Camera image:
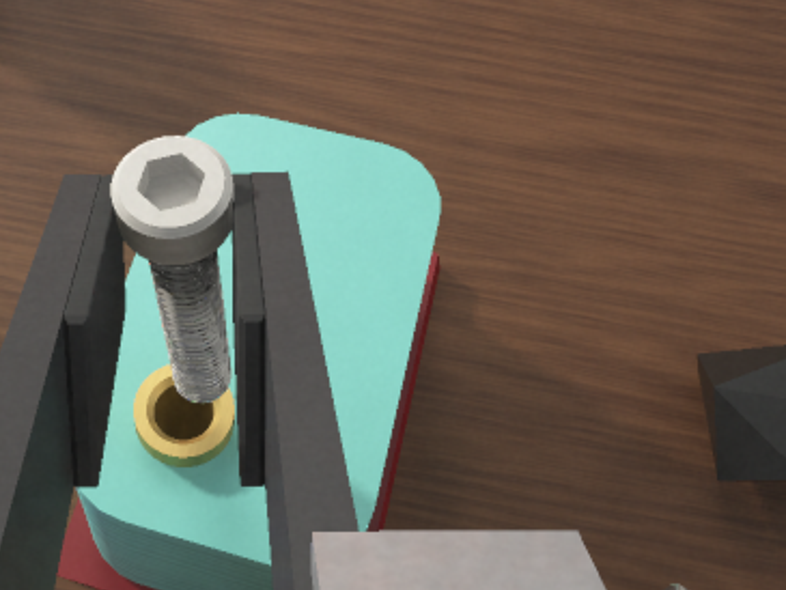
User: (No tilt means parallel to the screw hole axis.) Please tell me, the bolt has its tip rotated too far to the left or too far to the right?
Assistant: Too far to the right.
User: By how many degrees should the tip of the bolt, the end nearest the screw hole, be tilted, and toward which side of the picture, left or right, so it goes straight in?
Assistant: 2.9° to the left
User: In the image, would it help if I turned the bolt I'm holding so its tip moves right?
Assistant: No
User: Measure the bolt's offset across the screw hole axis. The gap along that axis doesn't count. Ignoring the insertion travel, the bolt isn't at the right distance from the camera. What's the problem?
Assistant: It's too far from the camera.
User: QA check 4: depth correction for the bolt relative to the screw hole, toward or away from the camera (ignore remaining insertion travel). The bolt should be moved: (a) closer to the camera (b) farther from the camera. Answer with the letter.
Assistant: a
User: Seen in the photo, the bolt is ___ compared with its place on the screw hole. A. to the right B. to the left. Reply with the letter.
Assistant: A
